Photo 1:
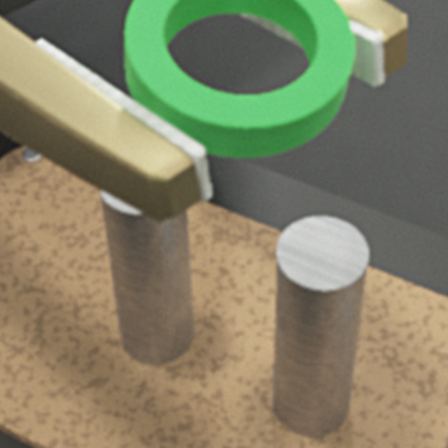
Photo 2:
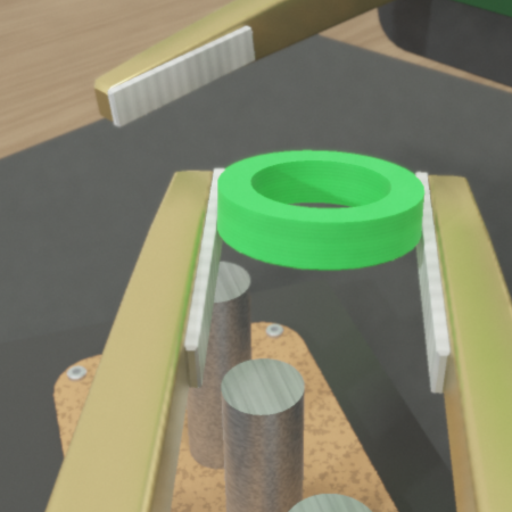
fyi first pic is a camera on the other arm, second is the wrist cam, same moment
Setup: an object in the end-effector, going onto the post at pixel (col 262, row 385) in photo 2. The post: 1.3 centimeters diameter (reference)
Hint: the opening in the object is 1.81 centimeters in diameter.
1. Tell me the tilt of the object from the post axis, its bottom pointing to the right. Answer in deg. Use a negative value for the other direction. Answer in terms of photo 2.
-2
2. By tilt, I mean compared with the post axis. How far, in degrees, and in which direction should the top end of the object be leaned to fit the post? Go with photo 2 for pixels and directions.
2° to the left
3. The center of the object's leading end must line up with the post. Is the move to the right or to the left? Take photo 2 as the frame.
left
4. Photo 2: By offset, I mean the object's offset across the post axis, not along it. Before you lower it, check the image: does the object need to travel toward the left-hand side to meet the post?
Yes
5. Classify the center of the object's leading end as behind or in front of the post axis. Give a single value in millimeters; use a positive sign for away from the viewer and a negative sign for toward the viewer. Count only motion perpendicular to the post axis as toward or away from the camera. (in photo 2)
-8.9
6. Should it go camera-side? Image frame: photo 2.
No.
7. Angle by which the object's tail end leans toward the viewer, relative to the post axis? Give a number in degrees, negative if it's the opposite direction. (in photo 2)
-9
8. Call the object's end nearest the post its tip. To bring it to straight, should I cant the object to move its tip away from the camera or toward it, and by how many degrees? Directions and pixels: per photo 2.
Tip away from the camera, 9°
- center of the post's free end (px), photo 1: x=322, y=252
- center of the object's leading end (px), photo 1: x=236, y=68
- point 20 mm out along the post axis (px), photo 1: x=330, y=155
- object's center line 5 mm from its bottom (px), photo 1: x=240, y=41
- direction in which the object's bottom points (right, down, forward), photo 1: [-0.10, 0.62, 0.78]
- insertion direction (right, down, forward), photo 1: [-0.01, 0.72, 0.69]
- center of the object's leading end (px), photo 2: x=319, y=227
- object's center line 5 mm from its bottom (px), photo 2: x=320, y=191
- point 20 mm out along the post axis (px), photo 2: x=261, y=279
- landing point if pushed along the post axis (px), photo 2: x=315, y=426
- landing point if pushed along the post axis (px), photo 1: x=238, y=247
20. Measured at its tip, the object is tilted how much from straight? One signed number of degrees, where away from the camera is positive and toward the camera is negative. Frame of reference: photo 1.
+7°
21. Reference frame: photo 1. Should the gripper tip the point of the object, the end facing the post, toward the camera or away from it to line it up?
Toward the camera
